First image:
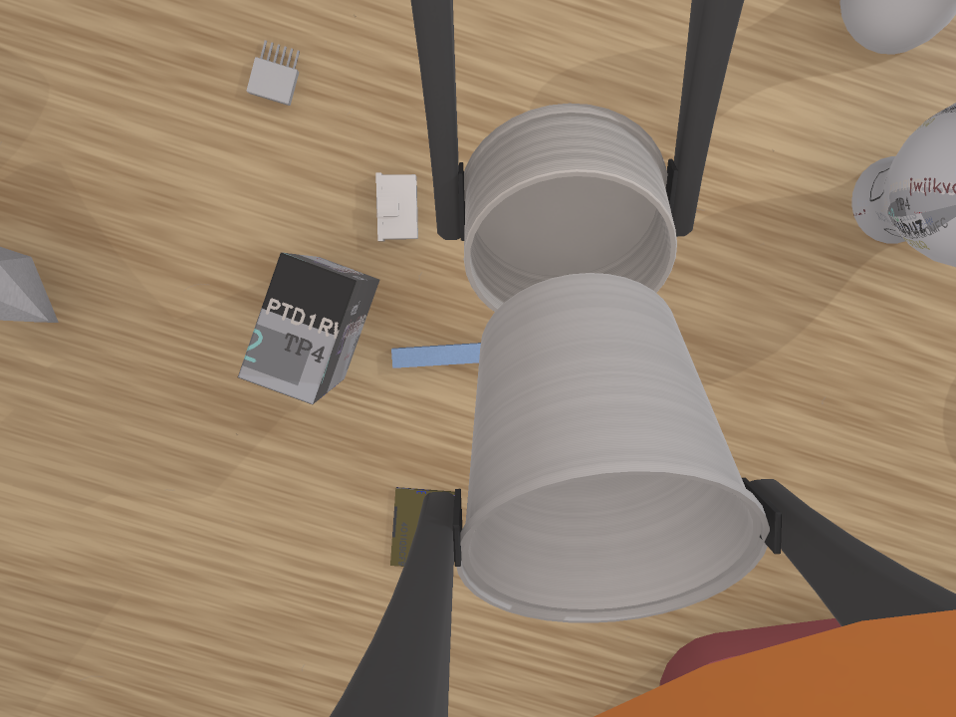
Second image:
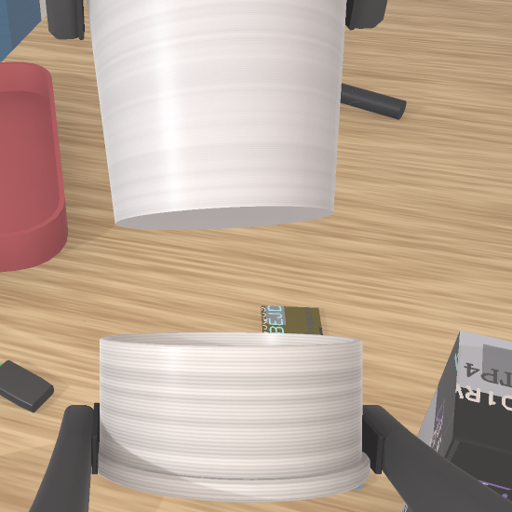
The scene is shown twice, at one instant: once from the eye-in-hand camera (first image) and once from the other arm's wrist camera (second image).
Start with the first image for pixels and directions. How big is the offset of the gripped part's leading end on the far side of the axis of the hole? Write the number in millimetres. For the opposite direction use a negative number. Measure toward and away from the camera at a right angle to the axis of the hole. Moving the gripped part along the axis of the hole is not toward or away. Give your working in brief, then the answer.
The first image: leading end at (577, 345), hole at (569, 259)
The second image: leading end at (222, 219), hole at (227, 337)
Let g be the gap along the axis, d the offset away from the first image's camera, and s the offset to the right in the first image
s ≈ -0.2 mm
In the first image it looks 20.5 mm out along the axis: 0.66 g + 0.75 d = 20.5
In the second image it looks 25.6 mm out along the axis: 1.0 g + 0.05 d - 0.02 s = 25.6
Solving: g = 25.3 mm, d = 5.0 mm
Final answer: 5.0
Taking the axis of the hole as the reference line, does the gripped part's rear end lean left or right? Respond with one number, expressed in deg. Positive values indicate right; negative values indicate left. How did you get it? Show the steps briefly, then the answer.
Leading end at (577, 345)
50 mm back along its center line: (606, 533)
If it were straight, that would be at (597, 533)
The difference has a component of 9.5 px right
At about 5.15 px/mm, that's 9.5 / 5.15 = 1.8 mm
Its rear end leans asin(1.8 / 50) = 2° that way, so its leading end points left
Final answer: 2
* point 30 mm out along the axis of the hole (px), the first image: (578, 346)
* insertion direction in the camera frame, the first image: [0.01, -0.75, 0.66]
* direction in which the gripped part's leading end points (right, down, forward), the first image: [-0.03, -0.74, 0.67]
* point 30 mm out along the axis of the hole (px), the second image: (227, 195)
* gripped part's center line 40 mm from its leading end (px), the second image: (215, 34)
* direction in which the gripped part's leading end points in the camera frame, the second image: [0.04, 1.00, 0.01]
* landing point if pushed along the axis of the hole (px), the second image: (221, 336)
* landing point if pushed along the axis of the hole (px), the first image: (570, 273)
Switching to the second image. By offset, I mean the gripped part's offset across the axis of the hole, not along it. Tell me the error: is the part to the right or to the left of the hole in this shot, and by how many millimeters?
To the left, 1.2 millimeters
